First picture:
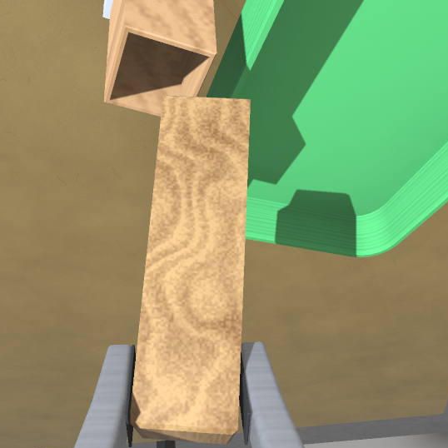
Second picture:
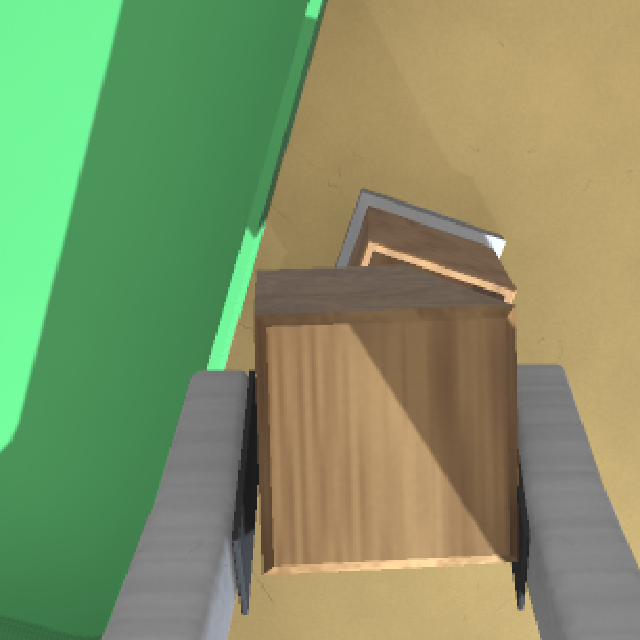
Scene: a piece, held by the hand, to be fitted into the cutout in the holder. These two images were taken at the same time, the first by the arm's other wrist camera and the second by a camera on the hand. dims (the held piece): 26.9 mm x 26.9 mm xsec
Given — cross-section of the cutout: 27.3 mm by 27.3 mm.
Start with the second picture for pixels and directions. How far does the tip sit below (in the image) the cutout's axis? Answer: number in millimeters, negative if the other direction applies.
-3.5

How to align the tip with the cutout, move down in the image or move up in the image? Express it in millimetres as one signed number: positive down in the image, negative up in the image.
+3.5

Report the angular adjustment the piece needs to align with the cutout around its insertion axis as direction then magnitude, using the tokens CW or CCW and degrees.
CW 20

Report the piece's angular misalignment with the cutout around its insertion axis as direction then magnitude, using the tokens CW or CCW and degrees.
CCW 20

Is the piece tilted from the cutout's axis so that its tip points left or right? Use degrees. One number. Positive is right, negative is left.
-5

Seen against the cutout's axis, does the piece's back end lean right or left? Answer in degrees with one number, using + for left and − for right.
-5

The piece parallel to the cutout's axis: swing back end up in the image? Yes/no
no

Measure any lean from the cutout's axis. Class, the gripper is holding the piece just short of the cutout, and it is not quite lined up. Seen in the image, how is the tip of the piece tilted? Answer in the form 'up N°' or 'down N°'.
down 8°

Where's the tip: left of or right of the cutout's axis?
left
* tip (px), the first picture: [205, 123]
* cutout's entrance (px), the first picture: [157, 79]
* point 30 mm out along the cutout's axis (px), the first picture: [157, 145]
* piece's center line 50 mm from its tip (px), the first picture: [196, 260]
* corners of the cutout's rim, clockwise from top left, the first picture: [128, 32], [210, 57], [182, 119], [109, 100]
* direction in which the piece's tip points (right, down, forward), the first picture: [0.07, -0.95, 0.32]
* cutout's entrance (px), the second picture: [416, 337]
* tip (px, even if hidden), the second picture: [332, 340]
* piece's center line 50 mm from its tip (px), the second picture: [352, 376]
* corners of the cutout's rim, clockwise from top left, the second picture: [373, 250], [505, 295], [458, 422], [328, 379]
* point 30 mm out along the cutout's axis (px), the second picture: [422, 378]
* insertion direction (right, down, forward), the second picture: [0.01, -0.21, 0.98]
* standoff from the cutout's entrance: 17.0 mm
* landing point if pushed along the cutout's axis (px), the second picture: [335, 320]
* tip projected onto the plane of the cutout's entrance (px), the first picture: [204, 87]
